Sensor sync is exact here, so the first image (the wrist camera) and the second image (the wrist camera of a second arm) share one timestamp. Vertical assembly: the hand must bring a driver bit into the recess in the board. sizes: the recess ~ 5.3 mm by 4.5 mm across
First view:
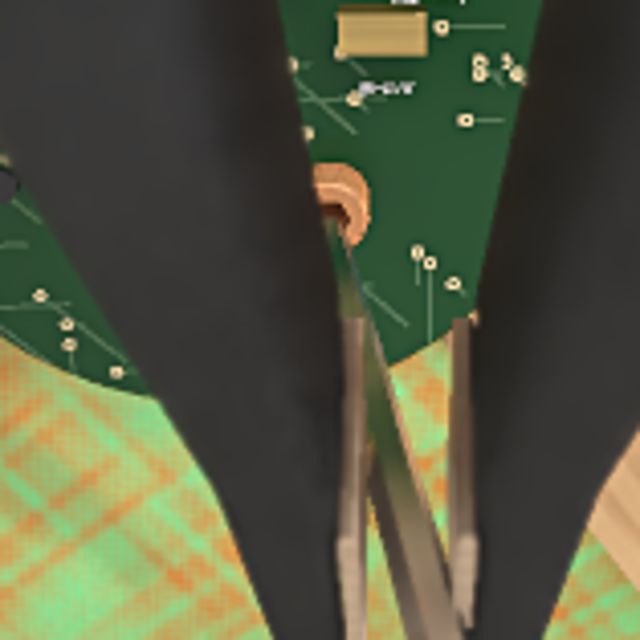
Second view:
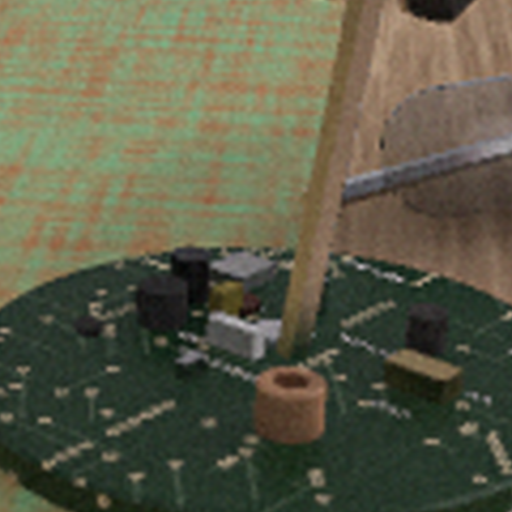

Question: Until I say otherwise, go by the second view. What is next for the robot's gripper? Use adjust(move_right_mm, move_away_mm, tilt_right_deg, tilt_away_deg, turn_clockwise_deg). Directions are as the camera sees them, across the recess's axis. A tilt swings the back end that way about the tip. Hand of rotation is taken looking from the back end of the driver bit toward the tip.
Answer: adjust(0.1, -0.1, -7, 6, -1)
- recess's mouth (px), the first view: (328, 220)
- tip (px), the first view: (325, 233)
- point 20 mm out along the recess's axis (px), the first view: (319, 301)
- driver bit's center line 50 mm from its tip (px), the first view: (395, 484)
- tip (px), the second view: (292, 353)
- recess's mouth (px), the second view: (291, 380)
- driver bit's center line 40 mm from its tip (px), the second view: (354, 55)
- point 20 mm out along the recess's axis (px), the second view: (299, 232)
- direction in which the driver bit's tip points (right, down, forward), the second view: [-0.16, 0.84, 0.51]
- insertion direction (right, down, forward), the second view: [-0.04, 0.90, 0.42]
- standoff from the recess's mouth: 3.8 mm
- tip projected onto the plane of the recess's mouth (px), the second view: (290, 380)
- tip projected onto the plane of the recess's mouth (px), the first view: (327, 219)

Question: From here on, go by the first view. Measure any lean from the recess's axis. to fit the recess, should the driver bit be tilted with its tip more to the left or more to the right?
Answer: right
